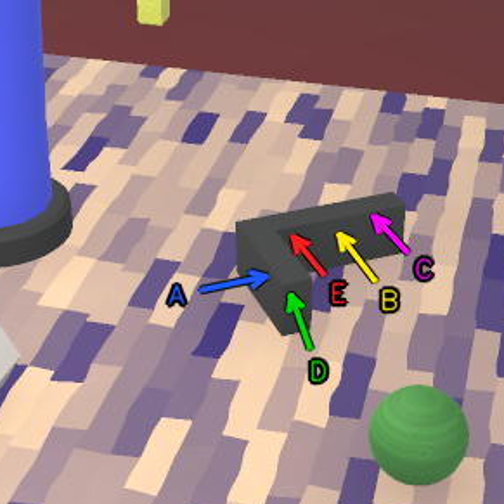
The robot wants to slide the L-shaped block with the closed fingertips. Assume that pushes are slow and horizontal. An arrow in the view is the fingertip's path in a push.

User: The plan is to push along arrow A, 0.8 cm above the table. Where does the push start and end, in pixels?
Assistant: From (201, 289) to (265, 276)

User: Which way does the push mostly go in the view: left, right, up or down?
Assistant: right

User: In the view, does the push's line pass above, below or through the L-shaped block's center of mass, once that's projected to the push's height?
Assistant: Through it

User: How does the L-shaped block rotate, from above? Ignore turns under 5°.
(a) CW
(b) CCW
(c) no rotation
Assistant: c
